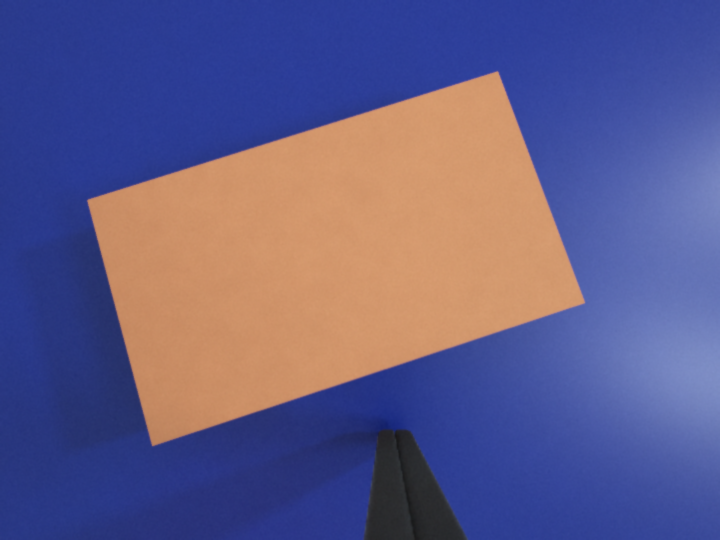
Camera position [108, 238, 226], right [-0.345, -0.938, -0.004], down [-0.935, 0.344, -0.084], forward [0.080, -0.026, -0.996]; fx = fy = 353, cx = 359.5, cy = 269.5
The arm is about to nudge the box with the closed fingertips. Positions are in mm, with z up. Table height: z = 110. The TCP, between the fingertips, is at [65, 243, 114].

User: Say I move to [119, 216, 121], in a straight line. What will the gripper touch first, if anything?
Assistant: The box

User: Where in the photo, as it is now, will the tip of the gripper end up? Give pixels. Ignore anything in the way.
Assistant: [416, 240]

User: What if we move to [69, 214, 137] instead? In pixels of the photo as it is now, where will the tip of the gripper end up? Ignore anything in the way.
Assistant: [505, 417]
